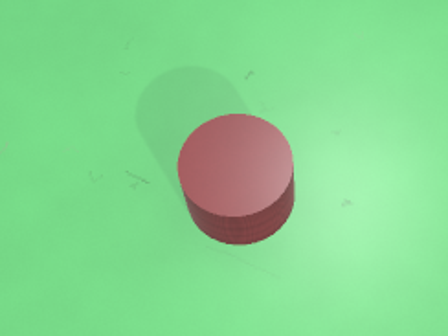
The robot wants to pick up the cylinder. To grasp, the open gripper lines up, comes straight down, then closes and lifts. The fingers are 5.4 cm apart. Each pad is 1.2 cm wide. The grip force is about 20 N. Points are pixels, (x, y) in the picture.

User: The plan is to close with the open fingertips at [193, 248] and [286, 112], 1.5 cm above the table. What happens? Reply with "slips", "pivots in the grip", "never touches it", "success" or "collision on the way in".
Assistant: success
